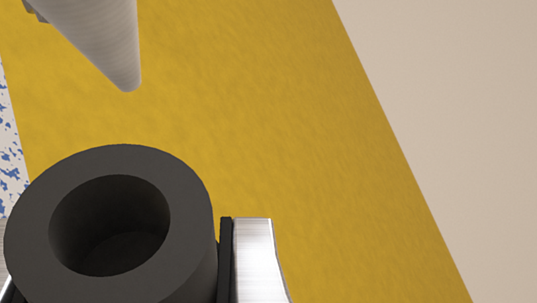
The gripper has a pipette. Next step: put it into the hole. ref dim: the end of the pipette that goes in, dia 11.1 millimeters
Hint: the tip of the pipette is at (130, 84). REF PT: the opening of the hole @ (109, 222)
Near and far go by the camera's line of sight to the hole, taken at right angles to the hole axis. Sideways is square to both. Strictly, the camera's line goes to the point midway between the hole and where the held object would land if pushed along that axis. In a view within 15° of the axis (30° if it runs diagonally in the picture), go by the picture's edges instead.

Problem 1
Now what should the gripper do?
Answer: Swing the pipette's rear end 9° right and 5° towards the camera, pivoting on its tip. Shift the pipette 6.5 mm left and 2.9 mm away from the camera. Then slide it straight in.

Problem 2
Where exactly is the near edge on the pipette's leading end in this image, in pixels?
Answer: (132, 91)

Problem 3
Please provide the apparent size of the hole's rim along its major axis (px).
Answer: 125 px

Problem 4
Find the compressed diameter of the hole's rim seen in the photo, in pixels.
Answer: 99 px

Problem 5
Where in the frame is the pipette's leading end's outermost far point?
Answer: (127, 77)

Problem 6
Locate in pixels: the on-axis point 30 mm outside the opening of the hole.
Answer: (41, 40)

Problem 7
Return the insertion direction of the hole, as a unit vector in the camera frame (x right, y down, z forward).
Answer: [0.00, 0.60, 0.80]

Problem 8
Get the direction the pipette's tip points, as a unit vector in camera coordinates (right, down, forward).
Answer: [0.18, 0.61, 0.77]

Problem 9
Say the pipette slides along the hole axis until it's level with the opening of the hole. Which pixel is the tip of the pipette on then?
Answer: (163, 224)
